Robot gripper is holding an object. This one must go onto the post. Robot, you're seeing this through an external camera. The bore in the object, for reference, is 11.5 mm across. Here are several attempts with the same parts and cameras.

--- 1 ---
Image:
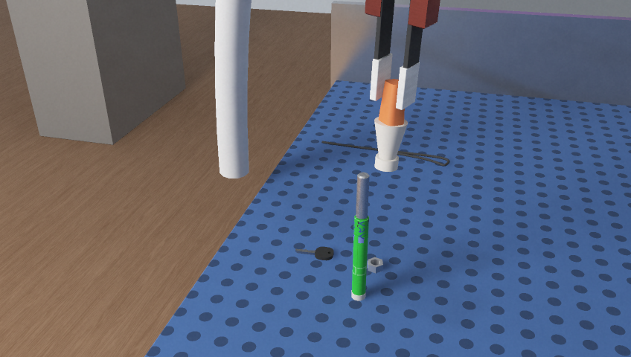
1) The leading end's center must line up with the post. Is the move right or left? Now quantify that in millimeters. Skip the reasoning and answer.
Left, 20.0 mm
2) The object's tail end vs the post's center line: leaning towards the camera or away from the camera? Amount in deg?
Away, 4°
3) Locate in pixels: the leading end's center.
(386, 167)
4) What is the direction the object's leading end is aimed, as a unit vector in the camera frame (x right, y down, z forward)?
[-0.05, 0.90, 0.43]

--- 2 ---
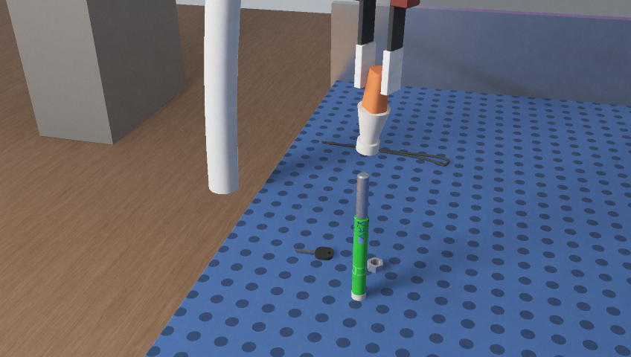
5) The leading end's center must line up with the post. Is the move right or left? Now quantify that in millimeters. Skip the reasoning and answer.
Left, 2.5 mm
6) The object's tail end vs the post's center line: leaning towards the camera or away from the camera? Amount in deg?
Towards, 6°
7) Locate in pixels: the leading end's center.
(367, 149)
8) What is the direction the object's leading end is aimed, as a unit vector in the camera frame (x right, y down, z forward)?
[-0.09, 0.80, 0.59]

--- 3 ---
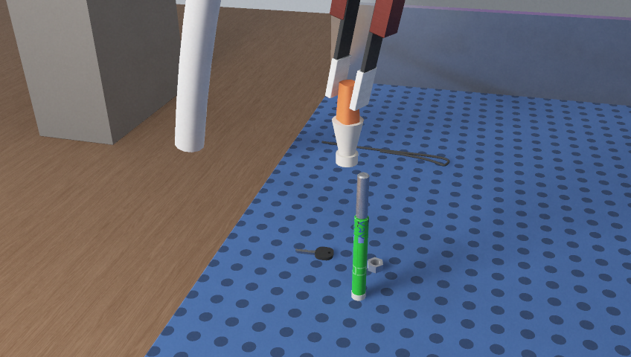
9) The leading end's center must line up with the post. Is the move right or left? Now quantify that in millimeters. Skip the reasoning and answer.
Right, 15.6 mm
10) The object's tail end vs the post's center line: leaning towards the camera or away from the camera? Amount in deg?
0°
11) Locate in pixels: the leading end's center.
(346, 162)
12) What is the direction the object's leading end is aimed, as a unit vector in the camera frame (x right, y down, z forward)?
[0.00, 0.87, 0.49]

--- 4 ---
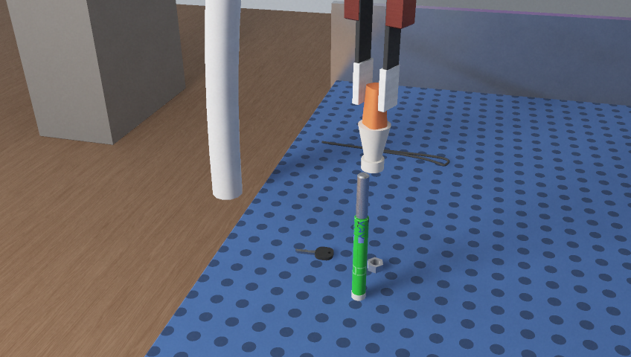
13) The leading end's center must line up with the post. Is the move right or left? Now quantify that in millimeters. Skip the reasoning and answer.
Left, 7.9 mm
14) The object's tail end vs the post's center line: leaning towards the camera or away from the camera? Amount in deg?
0°
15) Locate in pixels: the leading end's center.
(372, 168)
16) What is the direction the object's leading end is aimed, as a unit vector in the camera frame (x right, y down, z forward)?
[0.00, 0.87, 0.49]

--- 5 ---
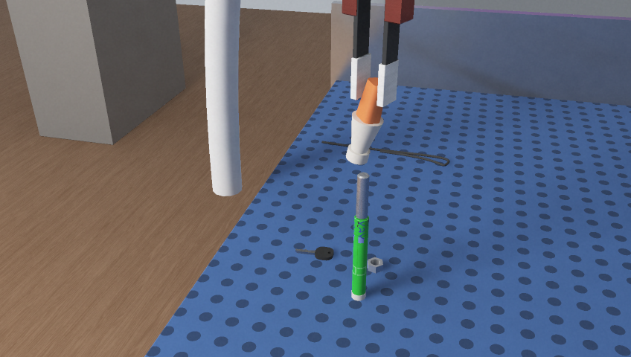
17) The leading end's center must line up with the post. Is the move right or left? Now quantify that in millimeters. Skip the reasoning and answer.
Right, 6.7 mm
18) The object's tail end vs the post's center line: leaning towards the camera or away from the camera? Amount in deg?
Towards, 4°
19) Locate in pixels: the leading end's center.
(356, 158)
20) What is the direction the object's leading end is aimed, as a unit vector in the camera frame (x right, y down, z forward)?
[-0.19, 0.81, 0.56]
